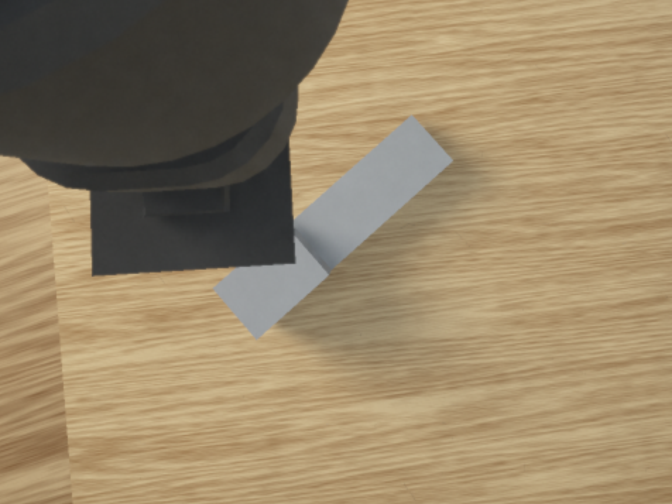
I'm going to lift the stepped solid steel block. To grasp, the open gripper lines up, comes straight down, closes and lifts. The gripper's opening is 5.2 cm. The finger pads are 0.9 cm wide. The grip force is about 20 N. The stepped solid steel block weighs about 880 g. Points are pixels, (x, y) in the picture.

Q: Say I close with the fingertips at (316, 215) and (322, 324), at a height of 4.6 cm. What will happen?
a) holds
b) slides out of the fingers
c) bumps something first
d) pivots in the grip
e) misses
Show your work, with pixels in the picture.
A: Way in: clear.
Between the pads: nothing. They close 0.4 cm short of it.
Answer: e
